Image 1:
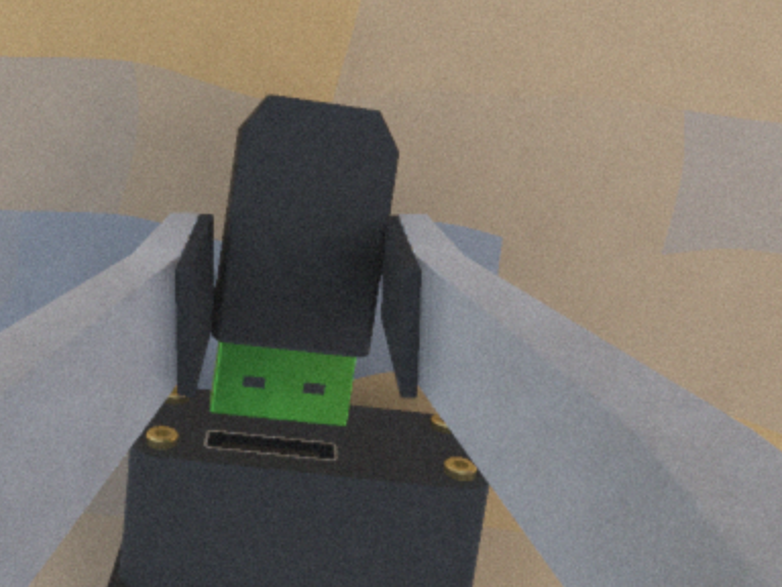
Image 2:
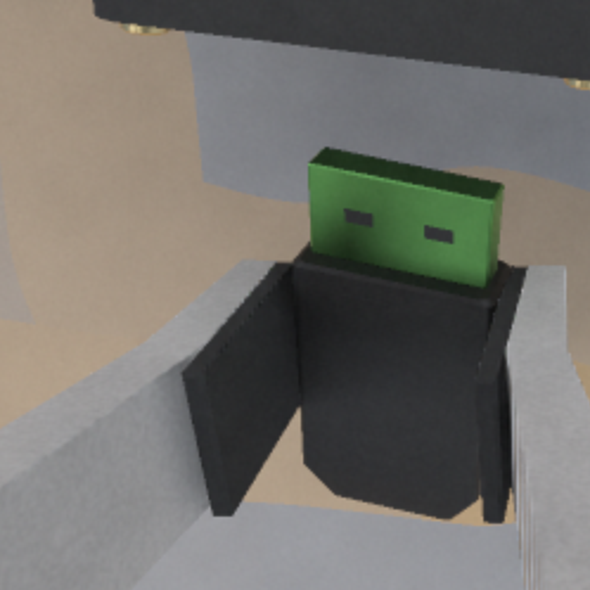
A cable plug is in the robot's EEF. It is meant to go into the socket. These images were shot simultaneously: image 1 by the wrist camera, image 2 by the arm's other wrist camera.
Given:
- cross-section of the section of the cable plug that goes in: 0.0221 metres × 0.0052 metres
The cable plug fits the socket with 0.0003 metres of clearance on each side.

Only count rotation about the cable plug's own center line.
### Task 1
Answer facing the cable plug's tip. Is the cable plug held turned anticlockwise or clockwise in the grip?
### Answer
clockwise
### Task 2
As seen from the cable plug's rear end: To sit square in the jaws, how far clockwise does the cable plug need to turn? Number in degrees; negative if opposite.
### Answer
8
